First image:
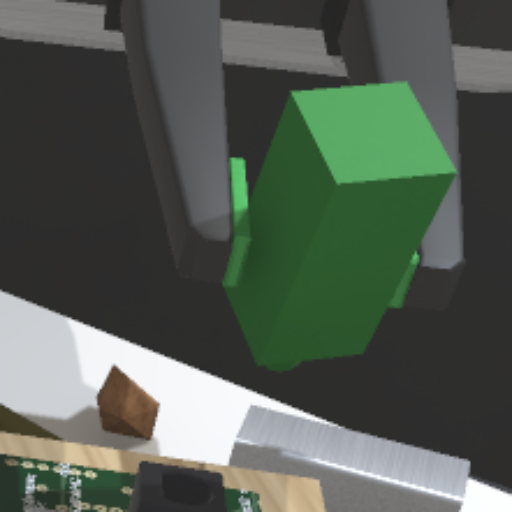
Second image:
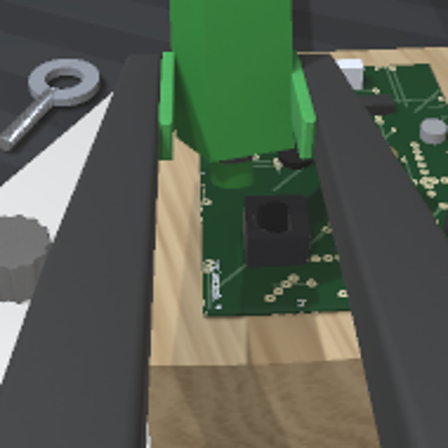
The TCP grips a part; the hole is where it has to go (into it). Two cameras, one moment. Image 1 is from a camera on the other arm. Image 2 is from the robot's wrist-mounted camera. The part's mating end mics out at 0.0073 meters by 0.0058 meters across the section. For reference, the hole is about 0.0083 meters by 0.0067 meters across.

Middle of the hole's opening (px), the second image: (276, 215)
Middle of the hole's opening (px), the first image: (182, 487)
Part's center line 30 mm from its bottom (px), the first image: (355, 169)

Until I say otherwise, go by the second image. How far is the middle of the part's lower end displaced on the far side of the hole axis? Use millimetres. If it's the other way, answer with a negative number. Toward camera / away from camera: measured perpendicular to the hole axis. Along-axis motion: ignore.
-9.9

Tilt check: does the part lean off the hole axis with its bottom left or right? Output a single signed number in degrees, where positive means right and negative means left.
4
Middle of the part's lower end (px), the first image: (274, 351)
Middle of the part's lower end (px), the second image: (234, 181)
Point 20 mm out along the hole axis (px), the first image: (219, 349)

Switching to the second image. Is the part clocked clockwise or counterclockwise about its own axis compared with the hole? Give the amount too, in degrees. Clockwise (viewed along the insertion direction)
Counterclockwise, 21 deg

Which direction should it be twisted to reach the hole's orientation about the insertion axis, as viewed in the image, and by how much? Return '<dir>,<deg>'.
clockwise,21
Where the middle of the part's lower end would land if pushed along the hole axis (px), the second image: (232, 253)

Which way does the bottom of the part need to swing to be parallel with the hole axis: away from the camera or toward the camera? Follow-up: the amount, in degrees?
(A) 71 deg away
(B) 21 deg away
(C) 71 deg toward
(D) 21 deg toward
B
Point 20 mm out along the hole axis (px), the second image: (282, 130)
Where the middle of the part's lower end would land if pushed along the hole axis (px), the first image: (241, 463)
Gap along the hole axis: 16.9 mm
